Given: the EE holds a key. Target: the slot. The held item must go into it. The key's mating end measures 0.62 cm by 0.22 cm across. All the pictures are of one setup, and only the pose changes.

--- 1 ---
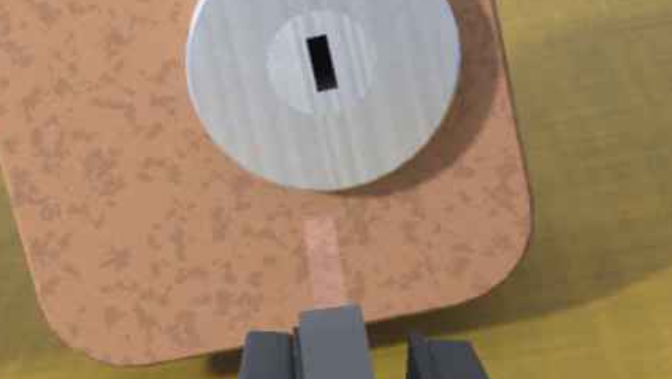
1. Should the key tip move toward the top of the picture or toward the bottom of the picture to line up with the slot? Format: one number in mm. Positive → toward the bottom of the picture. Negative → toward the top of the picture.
-0.5
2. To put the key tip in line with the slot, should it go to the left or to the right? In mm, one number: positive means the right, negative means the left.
+2.7
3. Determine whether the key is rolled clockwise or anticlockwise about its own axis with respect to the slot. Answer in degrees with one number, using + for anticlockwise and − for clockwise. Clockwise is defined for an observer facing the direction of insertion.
-4
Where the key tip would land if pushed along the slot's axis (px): (297, 66)
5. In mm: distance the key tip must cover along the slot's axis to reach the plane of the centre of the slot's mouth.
Hard to tell when looking along the axis: probably 41 to 59 mm. A side view would help.

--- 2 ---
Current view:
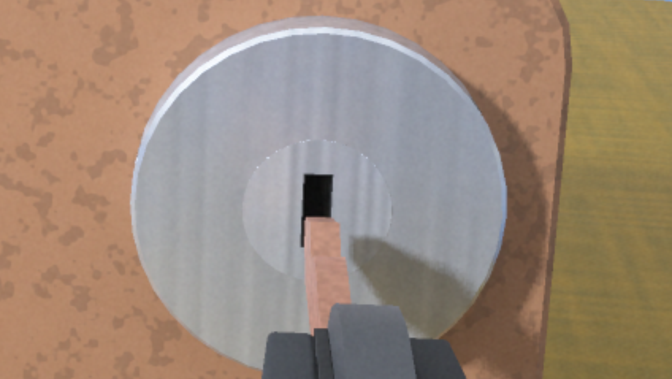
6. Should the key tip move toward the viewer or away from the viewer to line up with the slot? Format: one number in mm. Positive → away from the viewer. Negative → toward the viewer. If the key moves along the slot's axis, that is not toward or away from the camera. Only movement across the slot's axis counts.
0.0
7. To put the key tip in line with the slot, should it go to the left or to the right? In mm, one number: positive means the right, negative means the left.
0.0
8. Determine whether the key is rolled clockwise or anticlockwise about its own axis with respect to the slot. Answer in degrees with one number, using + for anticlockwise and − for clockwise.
0
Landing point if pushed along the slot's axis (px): (316, 211)
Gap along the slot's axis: 4.0 mm

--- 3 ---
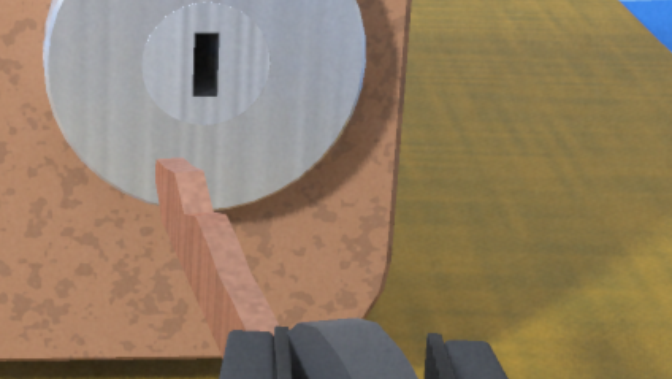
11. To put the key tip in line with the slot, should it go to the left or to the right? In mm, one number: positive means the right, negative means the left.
+5.4
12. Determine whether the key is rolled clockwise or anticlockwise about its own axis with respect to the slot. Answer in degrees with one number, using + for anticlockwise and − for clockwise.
0
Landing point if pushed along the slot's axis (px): (147, 65)
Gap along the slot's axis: 25.9 mm

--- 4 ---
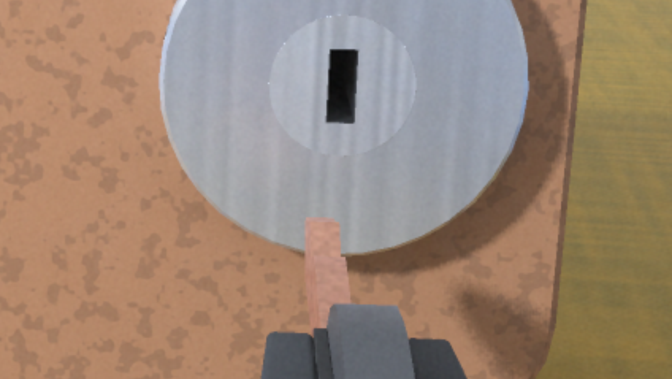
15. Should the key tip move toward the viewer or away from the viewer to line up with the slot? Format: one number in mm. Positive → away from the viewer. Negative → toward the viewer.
-8.6
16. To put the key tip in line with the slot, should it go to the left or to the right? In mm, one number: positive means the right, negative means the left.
+3.9
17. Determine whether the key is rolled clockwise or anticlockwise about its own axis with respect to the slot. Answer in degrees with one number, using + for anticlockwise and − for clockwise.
0
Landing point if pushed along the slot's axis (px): (313, 190)
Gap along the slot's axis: 9.3 mm
